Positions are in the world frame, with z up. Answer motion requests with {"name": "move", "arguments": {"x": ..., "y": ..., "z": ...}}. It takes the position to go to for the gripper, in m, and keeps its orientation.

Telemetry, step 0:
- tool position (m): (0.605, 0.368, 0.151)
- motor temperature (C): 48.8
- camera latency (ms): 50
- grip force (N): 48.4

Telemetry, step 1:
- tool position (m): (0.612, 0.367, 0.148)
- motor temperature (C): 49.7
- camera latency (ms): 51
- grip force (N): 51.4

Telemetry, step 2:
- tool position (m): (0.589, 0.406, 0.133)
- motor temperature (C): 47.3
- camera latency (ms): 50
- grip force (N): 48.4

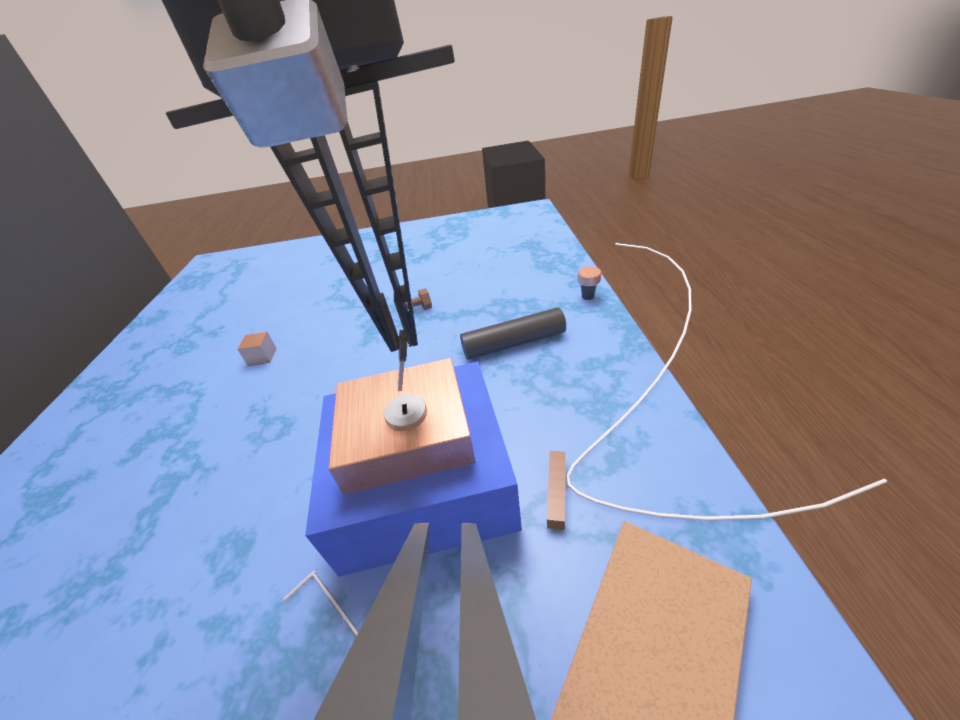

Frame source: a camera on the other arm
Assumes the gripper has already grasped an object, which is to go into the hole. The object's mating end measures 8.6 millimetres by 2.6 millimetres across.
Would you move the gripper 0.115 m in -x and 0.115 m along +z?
{"name": "move", "arguments": {"x": 0.474, "y": 0.406, "z": 0.248}}
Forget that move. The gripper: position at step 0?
(0.605, 0.368, 0.151)
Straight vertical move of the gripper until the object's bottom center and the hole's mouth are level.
{"name": "move", "arguments": {"x": 0.589, "y": 0.406, "z": 0.123}}
